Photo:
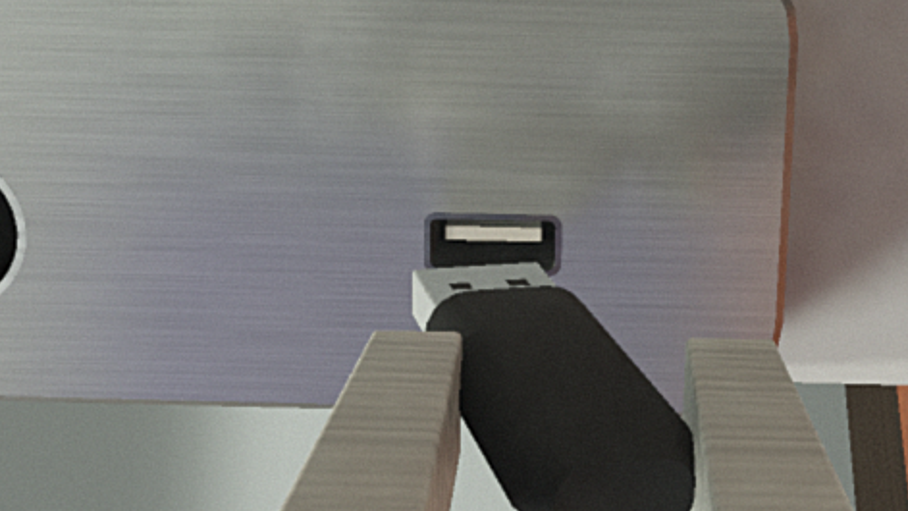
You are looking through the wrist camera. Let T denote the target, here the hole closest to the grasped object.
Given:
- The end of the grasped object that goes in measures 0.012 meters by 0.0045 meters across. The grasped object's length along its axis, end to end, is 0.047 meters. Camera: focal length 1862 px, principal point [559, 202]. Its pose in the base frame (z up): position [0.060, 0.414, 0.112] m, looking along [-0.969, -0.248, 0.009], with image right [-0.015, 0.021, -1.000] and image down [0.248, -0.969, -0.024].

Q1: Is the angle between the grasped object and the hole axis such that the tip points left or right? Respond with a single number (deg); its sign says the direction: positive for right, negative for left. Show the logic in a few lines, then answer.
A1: Tip at [475, 288]
30 mm back along its center line: [559, 407]
If it were straight, that would be at [452, 401]
The difference has a component of 106.6 px right
At about 12.8 px/mm, that's 106.6 / 12.8 = 8.3 mm
Its tail end leans asin(8.3 / 30) = 16° that way, so its tip points left
Final answer: -16
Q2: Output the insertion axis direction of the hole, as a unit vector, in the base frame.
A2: [-1.00, 0.00, 0.00]
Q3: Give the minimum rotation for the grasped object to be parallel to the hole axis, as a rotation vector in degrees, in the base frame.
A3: [0, -16, 1]
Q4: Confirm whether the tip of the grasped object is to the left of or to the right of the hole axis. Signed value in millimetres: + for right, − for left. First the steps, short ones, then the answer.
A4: Tip at [475, 288], hole at [492, 244]
Gap along the axis ≈ 15.1 mm
Pushed straight in, it lands at [484, 244]
Its miss has a component of 8.4 px left
Scale that way ≈ 9.89 px/mm
Offset = 8.4 / 9.89 = 0.8 mm
Final answer: -0.8
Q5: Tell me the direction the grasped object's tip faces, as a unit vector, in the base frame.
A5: [-0.96, 0.03, 0.28]
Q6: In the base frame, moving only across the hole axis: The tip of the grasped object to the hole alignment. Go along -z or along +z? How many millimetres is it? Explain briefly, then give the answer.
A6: Move right ≈ 0.8 mm, along [0.00, -0.17, -0.99]
Move to the far side ≈ -0.2 mm, along [0.00, -0.99, 0.17]
z: 0.8 × -0.99 + -0.2 × 0.17 = -0.8 mm
Final answer: -z, 0.8 mm
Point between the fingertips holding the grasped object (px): [572, 398]
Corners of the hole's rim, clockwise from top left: [430, 218], [555, 221], [554, 270], [429, 267]
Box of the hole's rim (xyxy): [429, 218, 555, 270]
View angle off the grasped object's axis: 22°
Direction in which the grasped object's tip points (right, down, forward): [-0.26, -0.27, 0.93]
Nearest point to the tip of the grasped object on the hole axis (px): [484, 288]
